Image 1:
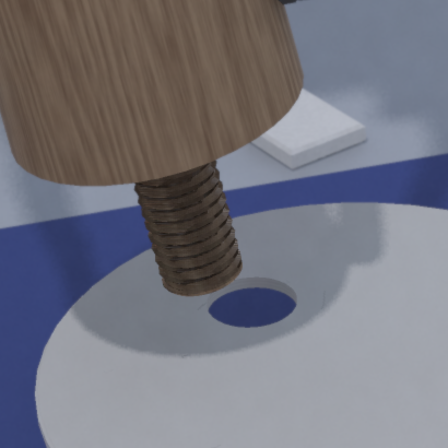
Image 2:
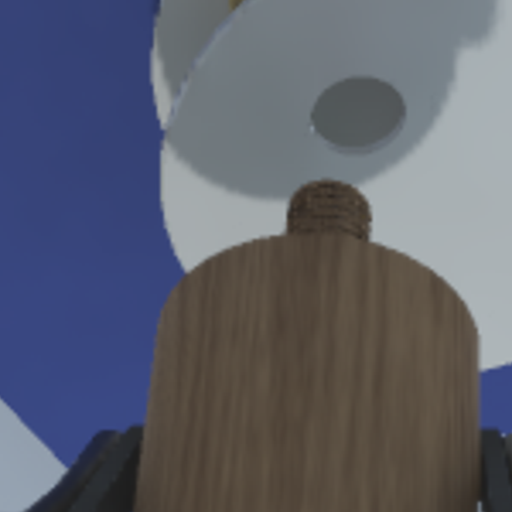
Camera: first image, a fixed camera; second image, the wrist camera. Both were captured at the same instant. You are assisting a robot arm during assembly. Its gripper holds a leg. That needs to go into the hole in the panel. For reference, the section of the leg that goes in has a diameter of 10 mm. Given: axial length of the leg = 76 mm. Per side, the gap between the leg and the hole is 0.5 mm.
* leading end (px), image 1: (203, 274)
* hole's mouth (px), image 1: (251, 301)
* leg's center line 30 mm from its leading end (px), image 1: (139, 47)
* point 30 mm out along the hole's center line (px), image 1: (236, 82)
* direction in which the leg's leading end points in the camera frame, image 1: [0.23, 0.86, 0.46]
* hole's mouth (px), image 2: (358, 117)
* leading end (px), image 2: (329, 210)
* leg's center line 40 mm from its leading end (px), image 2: (311, 488)
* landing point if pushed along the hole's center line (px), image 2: (321, 165)
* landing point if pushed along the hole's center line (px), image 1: (208, 332)
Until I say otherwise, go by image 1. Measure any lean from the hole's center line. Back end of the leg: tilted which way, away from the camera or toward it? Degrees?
Away from the camera, 1.7°
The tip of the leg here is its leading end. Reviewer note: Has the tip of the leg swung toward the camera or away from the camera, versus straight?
The tip has swung 1.7° toward the camera.
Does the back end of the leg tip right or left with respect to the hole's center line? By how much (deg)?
left, 9.4°
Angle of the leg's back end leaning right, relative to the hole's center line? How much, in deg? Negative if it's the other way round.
-9.4
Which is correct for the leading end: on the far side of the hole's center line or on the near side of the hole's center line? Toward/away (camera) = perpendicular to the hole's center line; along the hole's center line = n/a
near side
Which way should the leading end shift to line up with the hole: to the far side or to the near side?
far side
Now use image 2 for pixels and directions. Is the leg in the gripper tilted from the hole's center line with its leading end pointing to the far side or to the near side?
far side
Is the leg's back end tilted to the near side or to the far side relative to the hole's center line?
near side
